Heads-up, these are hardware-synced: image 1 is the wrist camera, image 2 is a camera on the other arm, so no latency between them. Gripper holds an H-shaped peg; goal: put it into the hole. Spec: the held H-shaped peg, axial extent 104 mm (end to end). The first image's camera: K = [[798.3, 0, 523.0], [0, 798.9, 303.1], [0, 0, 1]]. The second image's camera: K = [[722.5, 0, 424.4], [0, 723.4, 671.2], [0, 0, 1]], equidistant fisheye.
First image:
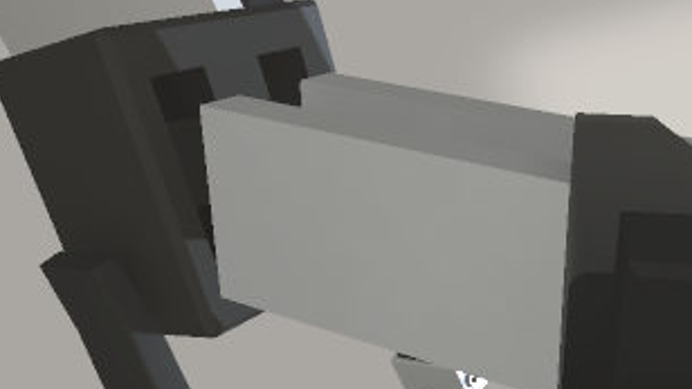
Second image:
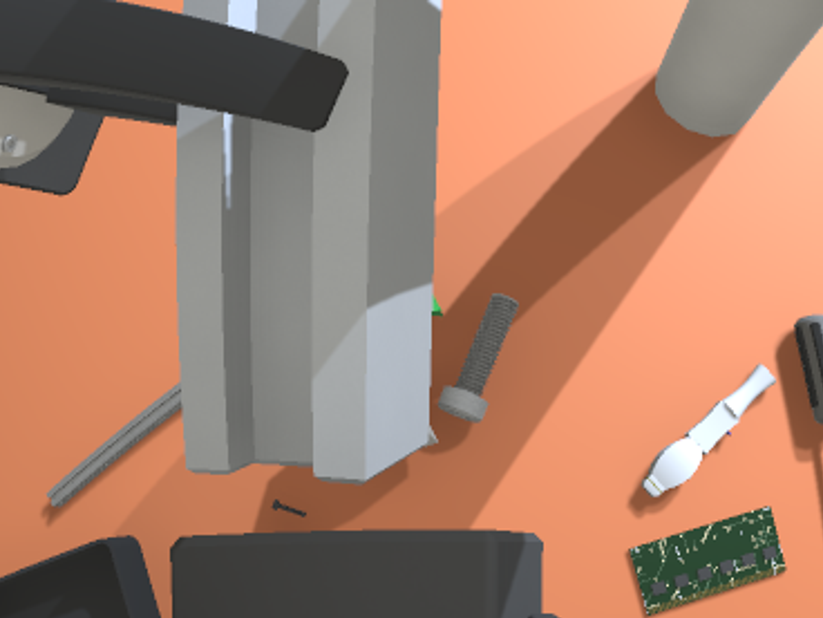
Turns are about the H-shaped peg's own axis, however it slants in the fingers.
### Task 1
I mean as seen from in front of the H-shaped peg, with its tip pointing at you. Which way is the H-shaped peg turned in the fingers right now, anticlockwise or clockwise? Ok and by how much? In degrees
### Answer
5° anticlockwise
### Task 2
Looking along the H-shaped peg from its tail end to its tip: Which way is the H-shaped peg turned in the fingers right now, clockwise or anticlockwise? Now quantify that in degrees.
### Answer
5° clockwise
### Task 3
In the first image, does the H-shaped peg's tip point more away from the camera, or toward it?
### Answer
away
